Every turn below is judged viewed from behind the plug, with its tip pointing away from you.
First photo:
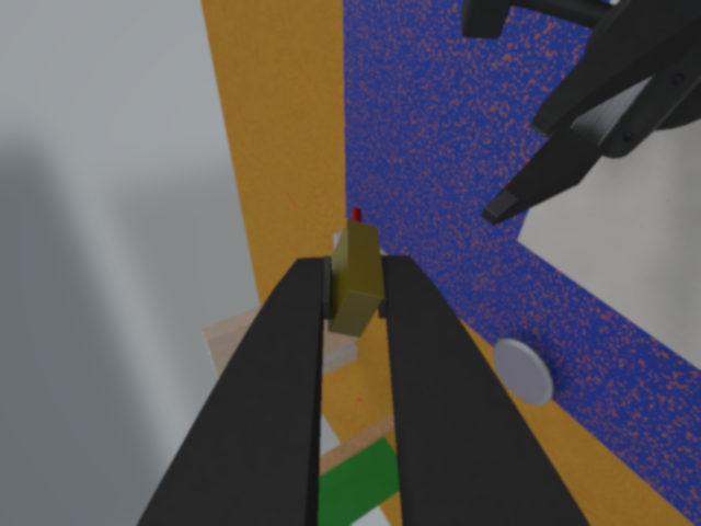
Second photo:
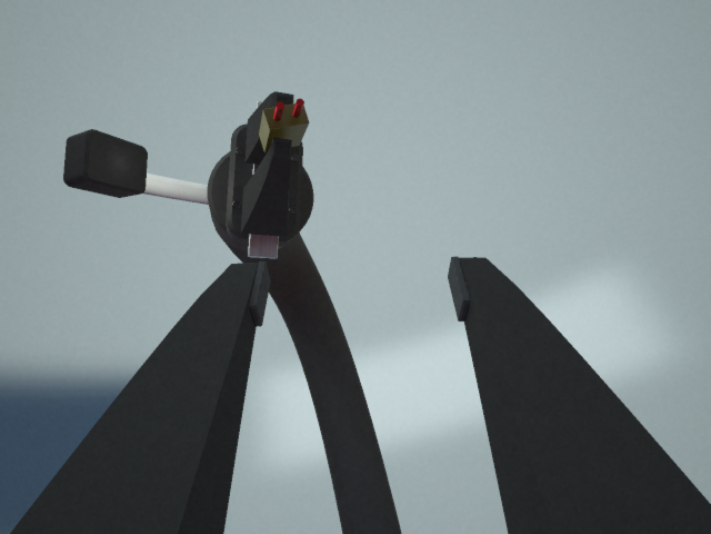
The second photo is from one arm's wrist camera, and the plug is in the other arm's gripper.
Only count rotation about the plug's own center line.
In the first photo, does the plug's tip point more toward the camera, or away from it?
away
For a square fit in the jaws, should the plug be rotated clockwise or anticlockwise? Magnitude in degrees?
20° anticlockwise
